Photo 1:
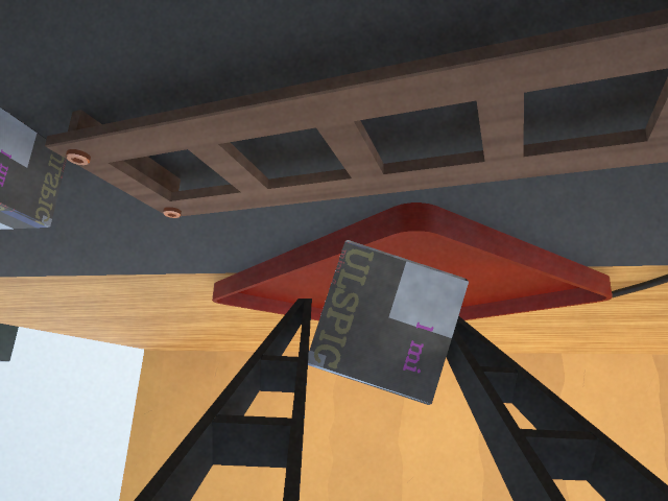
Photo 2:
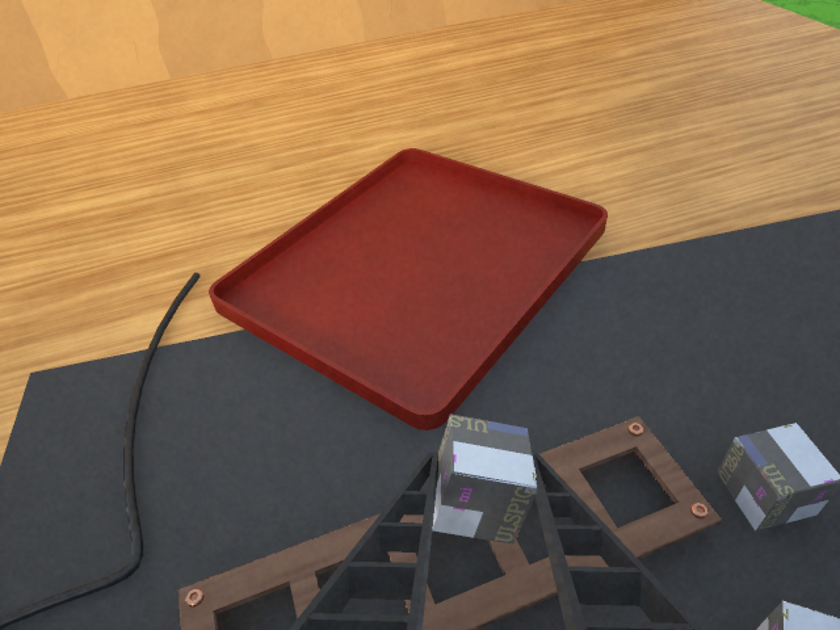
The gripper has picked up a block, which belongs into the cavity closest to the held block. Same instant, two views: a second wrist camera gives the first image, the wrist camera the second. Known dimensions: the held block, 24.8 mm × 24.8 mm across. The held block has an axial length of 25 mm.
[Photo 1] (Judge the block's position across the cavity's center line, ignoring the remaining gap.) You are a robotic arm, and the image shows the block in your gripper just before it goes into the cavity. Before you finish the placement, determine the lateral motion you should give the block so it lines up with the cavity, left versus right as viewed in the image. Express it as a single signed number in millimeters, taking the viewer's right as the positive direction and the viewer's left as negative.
+5.8 mm
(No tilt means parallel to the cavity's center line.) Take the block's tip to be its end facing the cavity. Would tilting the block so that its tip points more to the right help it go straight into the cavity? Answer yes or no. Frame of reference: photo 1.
no
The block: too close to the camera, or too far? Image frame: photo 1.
Too far
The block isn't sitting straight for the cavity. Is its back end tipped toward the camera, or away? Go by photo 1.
Away
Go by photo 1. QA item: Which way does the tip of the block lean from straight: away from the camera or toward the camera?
The tip leans 10° toward the camera.
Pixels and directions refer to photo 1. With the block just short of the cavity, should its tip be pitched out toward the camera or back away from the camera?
Back away from the camera
